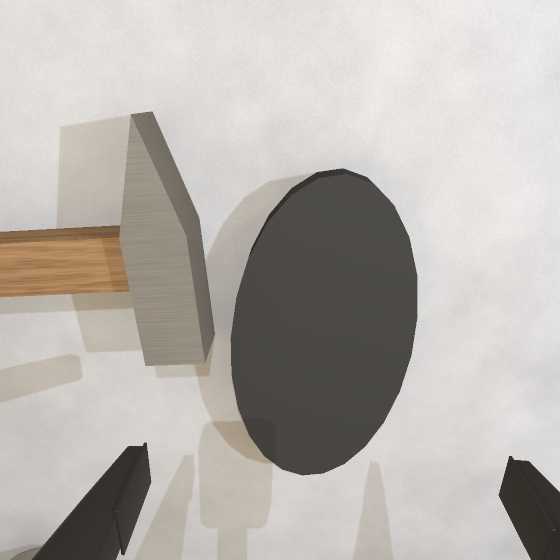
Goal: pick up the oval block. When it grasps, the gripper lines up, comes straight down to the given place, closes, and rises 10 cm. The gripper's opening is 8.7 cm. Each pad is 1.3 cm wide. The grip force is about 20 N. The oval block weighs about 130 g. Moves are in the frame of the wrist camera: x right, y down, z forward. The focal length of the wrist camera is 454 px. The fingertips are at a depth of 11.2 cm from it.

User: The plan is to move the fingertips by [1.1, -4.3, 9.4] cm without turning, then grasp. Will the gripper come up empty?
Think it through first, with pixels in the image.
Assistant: Open fingertips: [232, 284] and [424, 290]
Their height above the table: 0.5 cm
Way in: clear.
The fingers overlap it by 0.9 cm from their tips.
Width at the pads: 7.9 cm
Once gripped, the pads press on it about 10° from head-on.
Weight: about 130 g
Center of mass: [320, 338], 2.5 cm horizontally from the middle of where it's gripped
The pads can hold that.
Answer: No.

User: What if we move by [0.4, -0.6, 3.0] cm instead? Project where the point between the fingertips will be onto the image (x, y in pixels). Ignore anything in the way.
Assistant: [329, 408]

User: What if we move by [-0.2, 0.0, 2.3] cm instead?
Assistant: [310, 436]

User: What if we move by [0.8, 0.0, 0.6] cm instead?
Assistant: [353, 458]
